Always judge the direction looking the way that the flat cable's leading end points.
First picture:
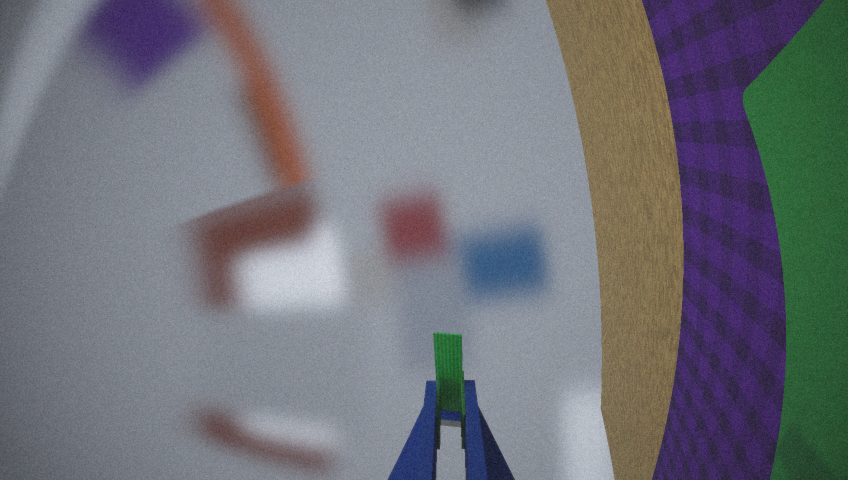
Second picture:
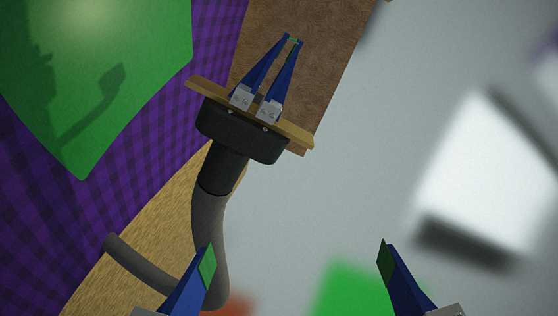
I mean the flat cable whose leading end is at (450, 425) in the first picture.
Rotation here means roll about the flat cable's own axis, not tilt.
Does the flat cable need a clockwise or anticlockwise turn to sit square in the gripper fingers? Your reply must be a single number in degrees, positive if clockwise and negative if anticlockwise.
-10

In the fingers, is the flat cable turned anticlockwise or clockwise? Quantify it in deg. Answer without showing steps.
clockwise, 10°
